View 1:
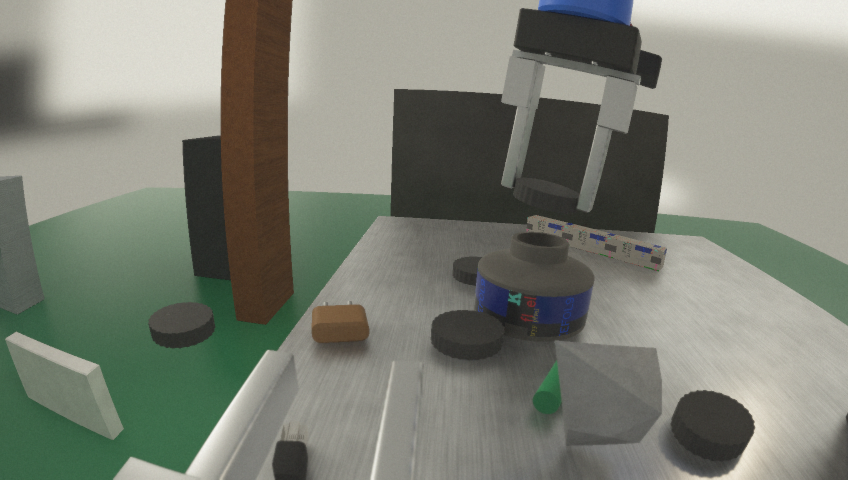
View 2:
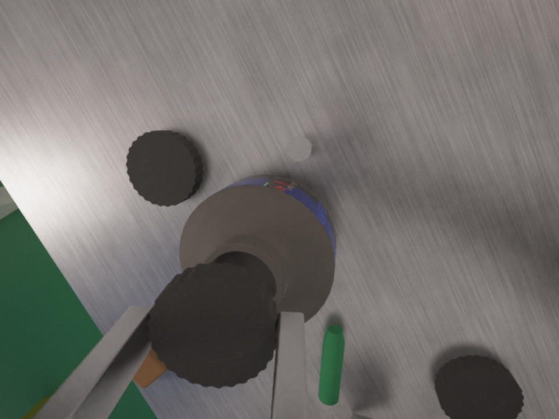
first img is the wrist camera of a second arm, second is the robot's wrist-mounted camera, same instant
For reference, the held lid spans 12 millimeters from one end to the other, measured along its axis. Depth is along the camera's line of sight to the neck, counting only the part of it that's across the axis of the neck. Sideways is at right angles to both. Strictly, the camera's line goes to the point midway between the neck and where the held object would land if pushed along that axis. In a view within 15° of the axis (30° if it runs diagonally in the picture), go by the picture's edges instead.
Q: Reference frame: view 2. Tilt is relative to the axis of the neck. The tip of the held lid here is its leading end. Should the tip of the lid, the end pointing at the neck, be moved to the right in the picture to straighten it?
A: Yes

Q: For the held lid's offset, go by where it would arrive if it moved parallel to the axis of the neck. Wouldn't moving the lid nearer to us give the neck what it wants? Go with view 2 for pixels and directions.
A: No
